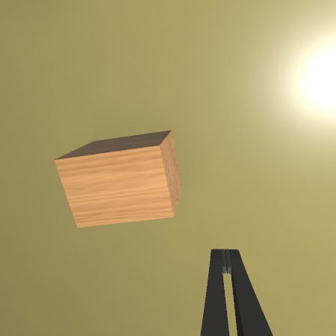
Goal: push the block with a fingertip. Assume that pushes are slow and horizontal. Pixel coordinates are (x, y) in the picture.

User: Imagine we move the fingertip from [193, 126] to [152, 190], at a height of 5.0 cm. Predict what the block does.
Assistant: It slides, and turns clockwise by about 15° (seen from above).

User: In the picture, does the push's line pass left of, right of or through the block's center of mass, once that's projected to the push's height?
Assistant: Right of it

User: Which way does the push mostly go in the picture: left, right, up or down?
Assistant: down
